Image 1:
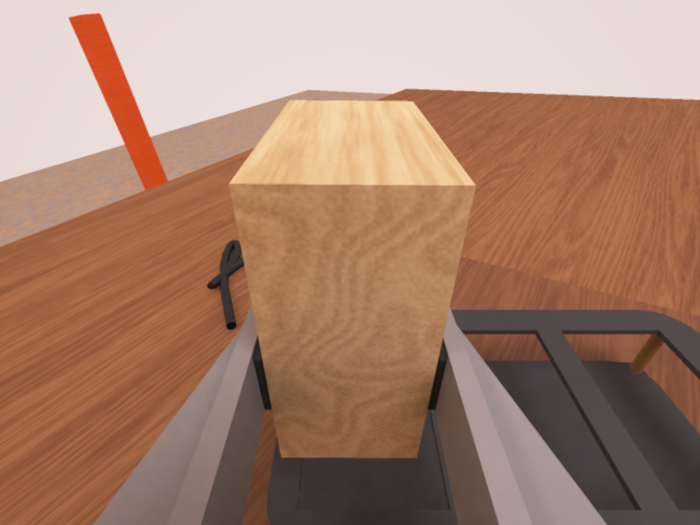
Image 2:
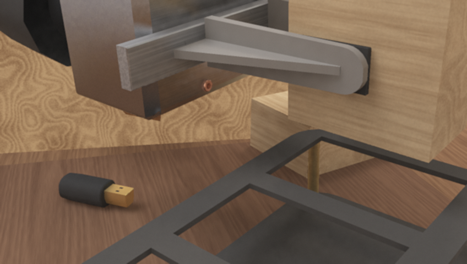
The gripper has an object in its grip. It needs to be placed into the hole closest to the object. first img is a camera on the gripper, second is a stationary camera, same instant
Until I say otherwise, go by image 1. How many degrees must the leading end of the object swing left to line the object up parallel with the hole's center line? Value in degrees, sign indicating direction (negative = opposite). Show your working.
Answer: Leading end at (349, 363)
50 mm back along its center line: (350, 206)
If it were straight, that would be at (349, 208)
The difference has a component of 1.8 px right
At about 4.7 px/mm, that's 1.8 / 4.7 = 0.4 mm
Its tail end leans asin(0.4 / 50) = 0° that way
=> 0
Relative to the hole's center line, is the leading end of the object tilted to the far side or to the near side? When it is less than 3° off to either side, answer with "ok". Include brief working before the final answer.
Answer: If it were straight, the object would be seen about 39° from end-on
It's seen about 40° from end-on
Its tail end leans 40 - 39 = 1° to the far side, so its leading end points to the near side
=> ok
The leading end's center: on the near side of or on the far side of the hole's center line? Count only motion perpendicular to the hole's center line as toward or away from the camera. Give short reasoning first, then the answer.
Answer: Image 1: leading end at (349, 363), hole at (368, 400)
Image 2: leading end at (374, 123), hole at (364, 176)
Let g be the gap along the axis, d the offset away from image 1's camera, and s the offset to the right in image 1
s ≈ -6.1 mm
In image 1 it looks 9.7 mm out along the axis: 0.56 g + 0.83 d + 0.04 s = 9.7
In image 2 it looks 19.6 mm out along the axis: 0.87 g - 0.25 d - 0.44 s = 19.6
Solving: g = 19.2 mm, d = -1.0 mm
=> Near side
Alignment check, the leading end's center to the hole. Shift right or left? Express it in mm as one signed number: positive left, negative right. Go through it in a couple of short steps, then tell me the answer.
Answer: Leading end at (349, 363), hole at (368, 400)
Gap along the axis ≈ 19.3 mm
Pushed straight in, it lands at (349, 402)
Its miss has a component of 19.0 px left
Scale that way ≈ 3.1 px/mm
Offset = 19.0 / 3.1 = 6.1 mm
=> -6.1
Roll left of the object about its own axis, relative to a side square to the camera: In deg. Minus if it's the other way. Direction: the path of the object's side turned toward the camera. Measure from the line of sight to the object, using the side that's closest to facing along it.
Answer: 0
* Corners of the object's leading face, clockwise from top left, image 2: (287, 119), (332, 93), (465, 128), (428, 163)
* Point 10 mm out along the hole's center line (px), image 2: (366, 153)
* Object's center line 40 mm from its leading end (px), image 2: (383, 14)
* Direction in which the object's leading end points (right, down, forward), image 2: [0.04, 0.89, 0.45]
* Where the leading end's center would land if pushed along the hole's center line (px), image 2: (370, 169)
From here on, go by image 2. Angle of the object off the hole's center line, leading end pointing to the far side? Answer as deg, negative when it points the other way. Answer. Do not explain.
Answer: +1
